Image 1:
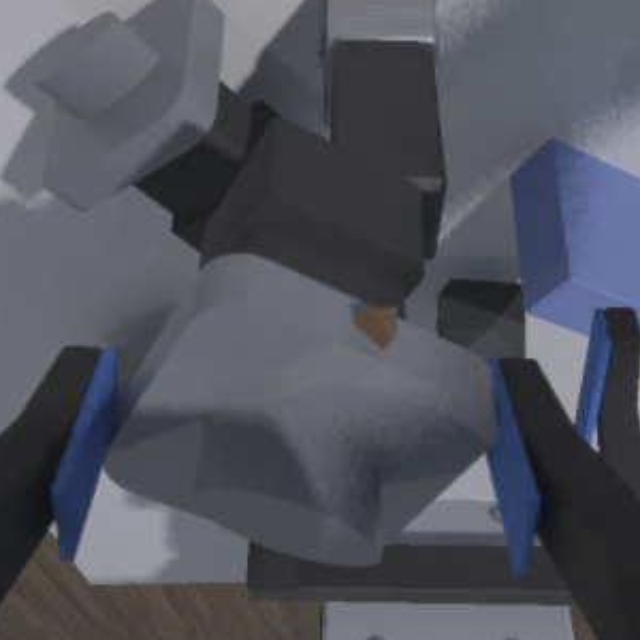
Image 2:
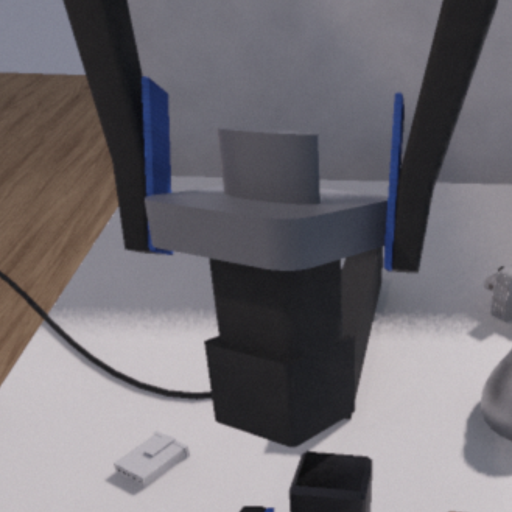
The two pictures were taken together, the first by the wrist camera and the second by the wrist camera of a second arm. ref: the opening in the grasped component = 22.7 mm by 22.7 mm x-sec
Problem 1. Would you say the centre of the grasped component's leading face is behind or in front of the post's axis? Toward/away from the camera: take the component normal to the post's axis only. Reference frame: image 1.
In front

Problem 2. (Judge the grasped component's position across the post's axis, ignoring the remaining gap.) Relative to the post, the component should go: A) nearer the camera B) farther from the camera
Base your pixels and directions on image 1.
B

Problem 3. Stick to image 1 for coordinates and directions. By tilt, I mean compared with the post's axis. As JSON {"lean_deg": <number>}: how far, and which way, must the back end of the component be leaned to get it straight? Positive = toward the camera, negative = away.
{"lean_deg": -4}

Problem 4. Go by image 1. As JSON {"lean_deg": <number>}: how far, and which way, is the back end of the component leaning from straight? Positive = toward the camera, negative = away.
{"lean_deg": 4}

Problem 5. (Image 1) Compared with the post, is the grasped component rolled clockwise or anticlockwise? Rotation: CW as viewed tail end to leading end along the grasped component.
Clockwise

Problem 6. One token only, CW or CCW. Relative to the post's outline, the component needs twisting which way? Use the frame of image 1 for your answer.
CCW

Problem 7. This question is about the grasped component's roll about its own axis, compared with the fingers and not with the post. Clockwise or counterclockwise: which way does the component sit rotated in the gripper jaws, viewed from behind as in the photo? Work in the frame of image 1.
Clockwise

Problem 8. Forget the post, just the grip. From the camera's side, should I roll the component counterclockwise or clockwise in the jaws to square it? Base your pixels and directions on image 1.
counterclockwise

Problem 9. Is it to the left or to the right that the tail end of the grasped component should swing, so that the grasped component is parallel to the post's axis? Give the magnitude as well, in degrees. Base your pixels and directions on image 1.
1° right

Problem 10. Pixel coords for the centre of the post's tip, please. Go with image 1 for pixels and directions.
[386, 225]

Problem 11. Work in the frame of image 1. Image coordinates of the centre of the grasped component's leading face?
[310, 211]

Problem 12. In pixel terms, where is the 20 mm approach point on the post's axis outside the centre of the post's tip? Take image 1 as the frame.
[390, 300]

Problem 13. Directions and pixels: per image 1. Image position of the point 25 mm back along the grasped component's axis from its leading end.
[304, 305]

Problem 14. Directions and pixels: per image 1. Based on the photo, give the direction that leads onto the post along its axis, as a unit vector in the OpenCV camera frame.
[0.02, -0.77, 0.64]

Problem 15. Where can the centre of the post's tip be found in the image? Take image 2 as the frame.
[332, 470]

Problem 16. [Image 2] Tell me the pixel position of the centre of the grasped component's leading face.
[286, 416]

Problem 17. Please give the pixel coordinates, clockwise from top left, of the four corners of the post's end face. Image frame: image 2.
[306, 450], [367, 455], [360, 491], [294, 485]

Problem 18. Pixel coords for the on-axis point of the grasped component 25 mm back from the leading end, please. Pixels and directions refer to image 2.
[280, 328]

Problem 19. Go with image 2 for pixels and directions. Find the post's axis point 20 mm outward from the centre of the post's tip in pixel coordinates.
[331, 405]

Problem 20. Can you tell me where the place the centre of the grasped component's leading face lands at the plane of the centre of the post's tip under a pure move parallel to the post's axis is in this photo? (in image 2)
[288, 444]

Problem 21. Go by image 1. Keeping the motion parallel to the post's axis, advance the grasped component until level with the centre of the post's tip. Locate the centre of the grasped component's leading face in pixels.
[311, 177]

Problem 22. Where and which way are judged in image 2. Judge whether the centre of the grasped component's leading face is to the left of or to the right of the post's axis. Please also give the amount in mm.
12.2 mm left

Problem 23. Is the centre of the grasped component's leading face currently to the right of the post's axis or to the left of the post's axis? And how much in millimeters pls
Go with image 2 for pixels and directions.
12.2 mm left
